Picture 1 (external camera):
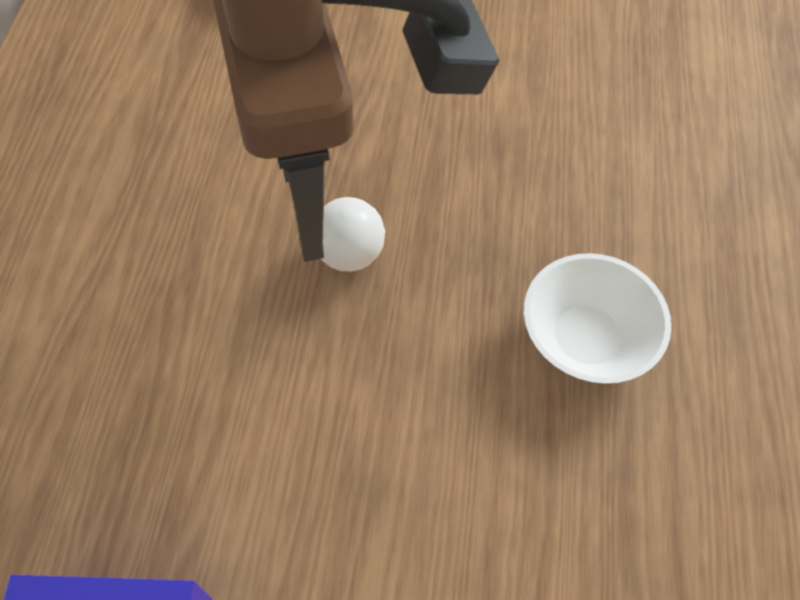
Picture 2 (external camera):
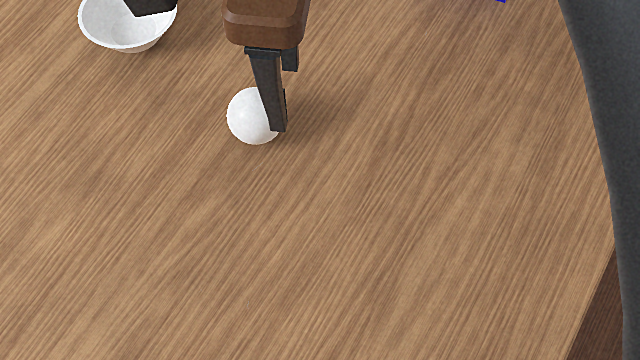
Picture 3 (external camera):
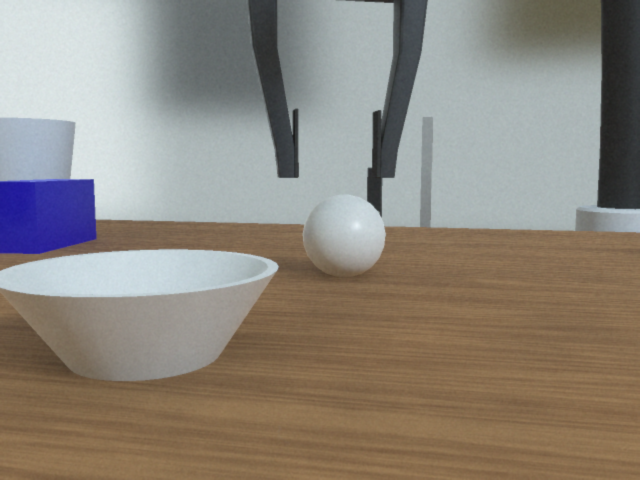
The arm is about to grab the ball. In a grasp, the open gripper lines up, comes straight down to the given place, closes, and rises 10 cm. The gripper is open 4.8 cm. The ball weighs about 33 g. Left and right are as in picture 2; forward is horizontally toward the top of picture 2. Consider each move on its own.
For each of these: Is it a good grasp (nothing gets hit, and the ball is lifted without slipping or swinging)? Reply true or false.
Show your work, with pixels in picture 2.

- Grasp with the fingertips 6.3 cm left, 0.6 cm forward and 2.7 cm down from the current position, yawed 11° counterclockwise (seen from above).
Open fingertips: [211, 88] and [210, 135]
Their height above the table: 2.9 cm
Way in: clear.
Between the pads: nothing. They close 0.7 cm to the side of it.
Answer: false

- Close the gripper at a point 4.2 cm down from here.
Open fingertips: [283, 149] and [292, 103]
Their height above the table: 1.4 cm
Way in: clear.
The fingers overlap it by 2.0 cm from their tips.
They only catch its edge, so the first finger pushes it aside.
Answer: false
